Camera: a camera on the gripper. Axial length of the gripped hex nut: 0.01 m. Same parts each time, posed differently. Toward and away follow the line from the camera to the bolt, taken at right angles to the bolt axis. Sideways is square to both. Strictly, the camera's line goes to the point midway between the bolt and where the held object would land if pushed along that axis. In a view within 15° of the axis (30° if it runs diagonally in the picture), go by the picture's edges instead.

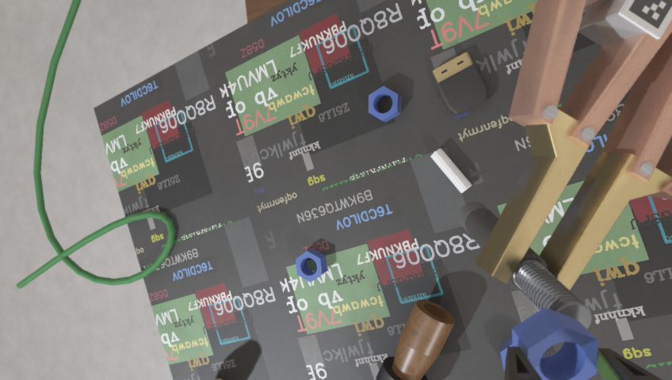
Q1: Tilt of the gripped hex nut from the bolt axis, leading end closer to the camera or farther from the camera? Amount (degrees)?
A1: Closer, 2°

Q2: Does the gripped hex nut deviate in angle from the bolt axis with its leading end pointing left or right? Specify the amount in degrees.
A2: Left, 2°

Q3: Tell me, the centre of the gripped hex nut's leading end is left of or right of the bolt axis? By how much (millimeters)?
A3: Left, 10 mm

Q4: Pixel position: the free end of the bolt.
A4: (572, 321)

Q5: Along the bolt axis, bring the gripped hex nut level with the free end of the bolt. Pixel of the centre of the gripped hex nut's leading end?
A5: (540, 335)

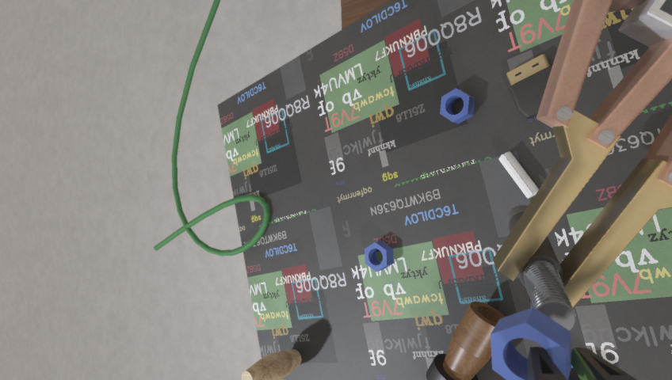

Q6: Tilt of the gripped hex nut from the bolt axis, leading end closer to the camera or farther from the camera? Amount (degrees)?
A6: Farther, 6°

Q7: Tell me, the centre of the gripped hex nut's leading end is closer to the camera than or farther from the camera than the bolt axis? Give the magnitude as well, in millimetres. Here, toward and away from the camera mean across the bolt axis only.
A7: Farther, 3 mm

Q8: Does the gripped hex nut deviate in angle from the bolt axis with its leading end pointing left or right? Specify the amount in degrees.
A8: Right, 16°

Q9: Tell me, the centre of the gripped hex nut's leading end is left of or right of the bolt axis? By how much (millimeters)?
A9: Left, 7 mm

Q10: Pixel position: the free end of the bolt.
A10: (554, 318)

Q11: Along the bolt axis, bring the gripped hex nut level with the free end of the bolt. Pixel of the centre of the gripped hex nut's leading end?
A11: (531, 329)

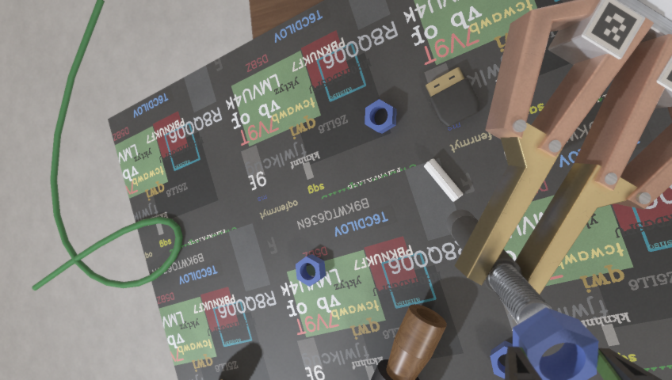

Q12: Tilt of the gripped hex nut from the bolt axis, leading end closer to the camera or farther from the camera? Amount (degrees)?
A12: Closer, 5°

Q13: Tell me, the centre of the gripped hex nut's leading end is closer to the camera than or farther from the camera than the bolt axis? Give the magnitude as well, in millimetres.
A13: Closer, 2 mm

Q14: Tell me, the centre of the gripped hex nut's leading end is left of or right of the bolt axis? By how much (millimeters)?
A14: Left, 2 mm

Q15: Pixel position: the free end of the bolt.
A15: (535, 318)

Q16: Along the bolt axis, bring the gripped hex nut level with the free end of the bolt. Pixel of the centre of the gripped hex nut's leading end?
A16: (528, 317)
